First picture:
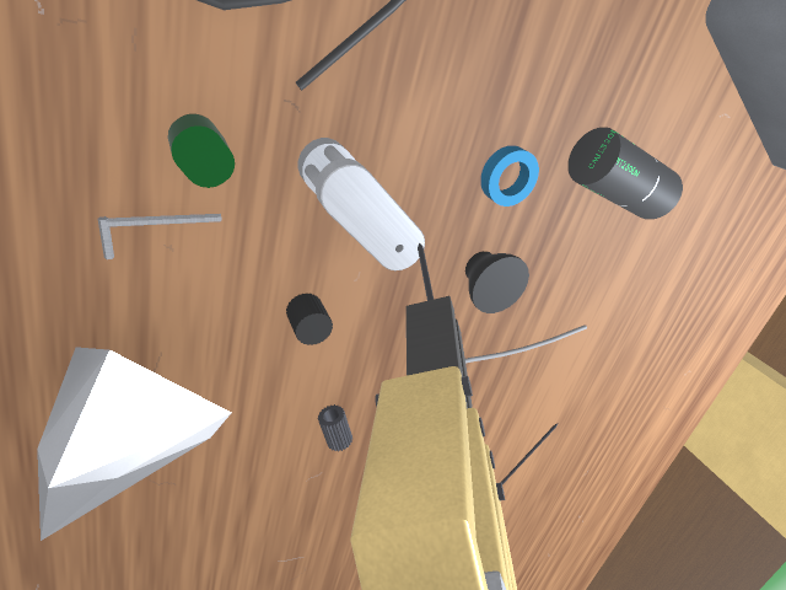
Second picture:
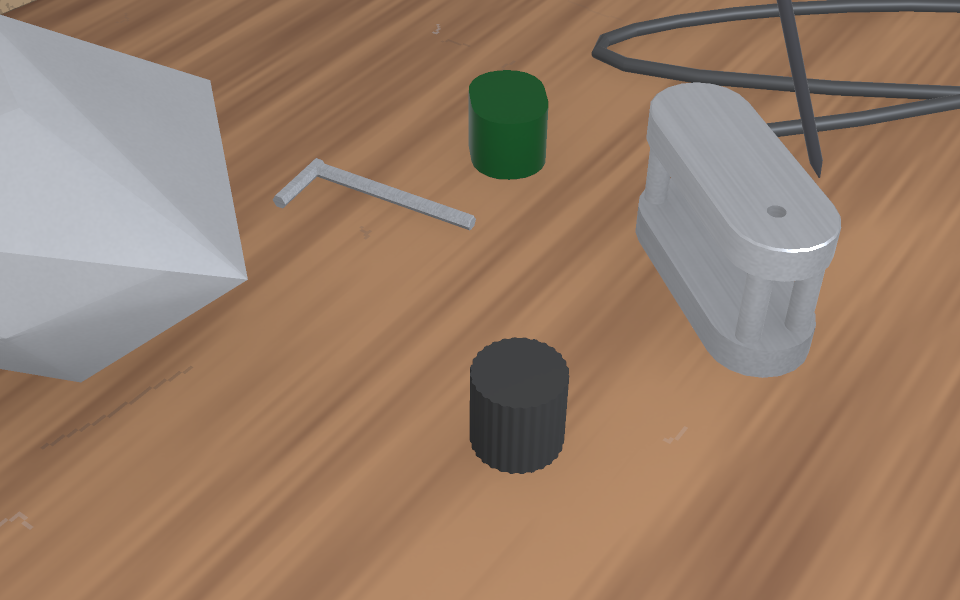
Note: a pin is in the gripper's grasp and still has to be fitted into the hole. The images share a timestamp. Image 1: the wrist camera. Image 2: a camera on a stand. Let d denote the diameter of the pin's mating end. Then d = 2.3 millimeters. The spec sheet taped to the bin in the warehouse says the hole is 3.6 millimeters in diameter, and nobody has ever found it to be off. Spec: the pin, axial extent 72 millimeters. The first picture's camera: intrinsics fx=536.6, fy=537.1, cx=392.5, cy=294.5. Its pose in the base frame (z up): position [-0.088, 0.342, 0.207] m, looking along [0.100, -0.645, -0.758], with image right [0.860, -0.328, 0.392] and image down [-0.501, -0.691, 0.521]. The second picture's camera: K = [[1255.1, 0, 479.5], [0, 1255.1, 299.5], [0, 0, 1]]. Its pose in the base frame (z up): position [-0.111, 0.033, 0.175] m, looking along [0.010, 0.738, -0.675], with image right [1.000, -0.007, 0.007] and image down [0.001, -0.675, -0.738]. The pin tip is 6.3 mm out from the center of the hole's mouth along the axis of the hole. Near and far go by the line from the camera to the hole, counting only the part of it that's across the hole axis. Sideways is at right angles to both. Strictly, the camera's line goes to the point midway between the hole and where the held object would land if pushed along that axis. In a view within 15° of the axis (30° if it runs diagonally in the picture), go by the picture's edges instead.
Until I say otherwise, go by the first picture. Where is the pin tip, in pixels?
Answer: (419, 243)
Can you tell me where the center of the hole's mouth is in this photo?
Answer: (399, 248)
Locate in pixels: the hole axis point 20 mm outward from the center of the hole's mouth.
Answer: (420, 272)
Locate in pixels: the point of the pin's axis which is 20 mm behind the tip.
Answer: (424, 270)
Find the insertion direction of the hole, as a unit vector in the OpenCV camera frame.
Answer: [-0.39, -0.52, 0.76]
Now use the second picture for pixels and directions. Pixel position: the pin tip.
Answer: (819, 177)
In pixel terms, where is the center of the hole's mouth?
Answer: (776, 211)
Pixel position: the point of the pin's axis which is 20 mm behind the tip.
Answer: (800, 82)
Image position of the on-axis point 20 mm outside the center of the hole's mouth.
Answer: (796, 120)
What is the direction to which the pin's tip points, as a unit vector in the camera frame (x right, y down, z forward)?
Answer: [0.32, 0.76, 0.56]
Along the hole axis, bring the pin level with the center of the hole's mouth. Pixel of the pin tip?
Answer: (812, 204)
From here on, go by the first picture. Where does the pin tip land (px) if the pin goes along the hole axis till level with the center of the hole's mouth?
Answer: (412, 236)
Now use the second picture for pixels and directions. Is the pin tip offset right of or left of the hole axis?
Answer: Right
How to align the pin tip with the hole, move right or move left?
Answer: Left
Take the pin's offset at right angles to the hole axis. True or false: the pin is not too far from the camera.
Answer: False
